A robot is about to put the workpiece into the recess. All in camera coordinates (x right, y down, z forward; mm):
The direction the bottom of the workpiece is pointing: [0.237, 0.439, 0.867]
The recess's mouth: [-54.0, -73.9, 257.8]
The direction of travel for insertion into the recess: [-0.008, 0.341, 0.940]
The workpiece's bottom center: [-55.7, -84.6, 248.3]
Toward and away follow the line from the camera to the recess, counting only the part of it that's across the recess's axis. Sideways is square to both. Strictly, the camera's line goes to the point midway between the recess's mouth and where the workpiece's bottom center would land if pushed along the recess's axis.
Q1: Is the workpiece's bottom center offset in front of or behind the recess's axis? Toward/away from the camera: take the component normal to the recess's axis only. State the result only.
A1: Behind

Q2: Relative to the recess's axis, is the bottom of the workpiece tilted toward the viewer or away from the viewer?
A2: Toward

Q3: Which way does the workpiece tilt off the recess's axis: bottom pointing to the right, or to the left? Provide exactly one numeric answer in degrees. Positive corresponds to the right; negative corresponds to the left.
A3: 11
